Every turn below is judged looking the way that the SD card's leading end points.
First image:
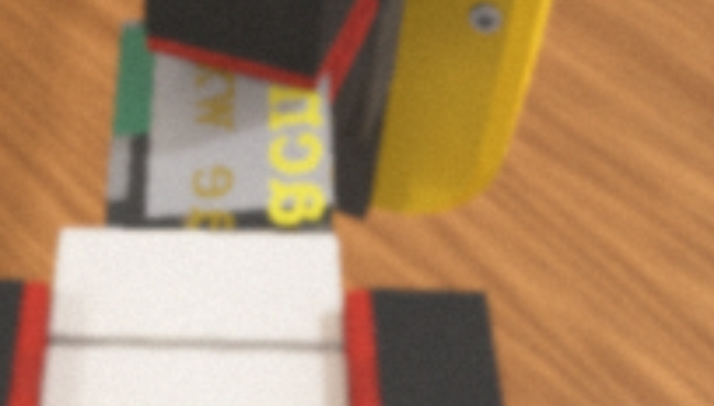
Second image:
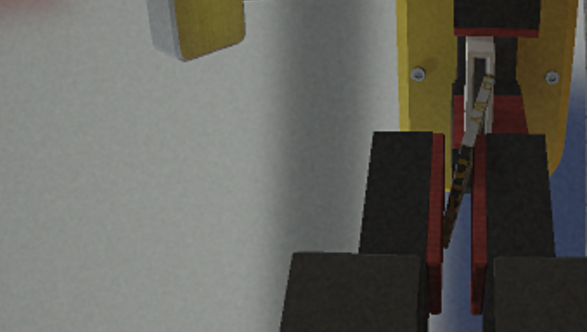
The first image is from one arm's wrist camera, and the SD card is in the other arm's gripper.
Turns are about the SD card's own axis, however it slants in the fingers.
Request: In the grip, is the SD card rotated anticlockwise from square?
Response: No

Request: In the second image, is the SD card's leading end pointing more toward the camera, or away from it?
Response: Away
